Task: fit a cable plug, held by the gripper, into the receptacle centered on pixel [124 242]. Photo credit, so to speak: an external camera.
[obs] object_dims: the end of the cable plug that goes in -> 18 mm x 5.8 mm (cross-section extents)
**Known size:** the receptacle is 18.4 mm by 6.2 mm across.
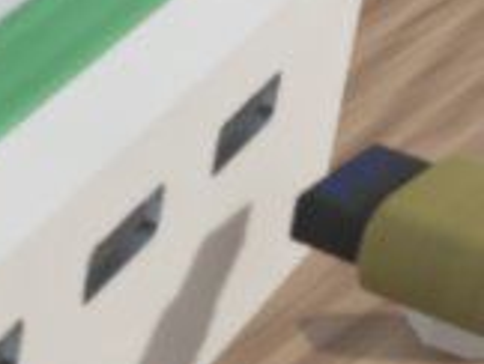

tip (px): [332, 190]
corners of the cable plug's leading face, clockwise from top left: [294, 193], [378, 138], [368, 186], [285, 243]
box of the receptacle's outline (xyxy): [79, 176, 167, 311]
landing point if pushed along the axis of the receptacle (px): [255, 166]
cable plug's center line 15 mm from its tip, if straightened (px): [477, 233]
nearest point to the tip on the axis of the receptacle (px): [209, 270]

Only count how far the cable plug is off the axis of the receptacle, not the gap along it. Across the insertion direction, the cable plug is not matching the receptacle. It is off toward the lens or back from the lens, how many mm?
Back from the lens, 36.6 mm.

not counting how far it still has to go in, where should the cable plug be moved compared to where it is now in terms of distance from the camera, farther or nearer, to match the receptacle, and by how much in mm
nearer, 36.6 mm

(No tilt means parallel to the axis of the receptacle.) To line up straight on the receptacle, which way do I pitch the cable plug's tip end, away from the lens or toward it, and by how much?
Toward the lens, 8°

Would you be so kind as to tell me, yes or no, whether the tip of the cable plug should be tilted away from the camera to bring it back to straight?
No

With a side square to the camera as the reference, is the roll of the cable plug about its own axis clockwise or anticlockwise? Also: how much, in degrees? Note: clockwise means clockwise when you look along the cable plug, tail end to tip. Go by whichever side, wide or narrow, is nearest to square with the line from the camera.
anticlockwise, 28°

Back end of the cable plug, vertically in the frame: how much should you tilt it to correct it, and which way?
4°, up
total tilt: 9°
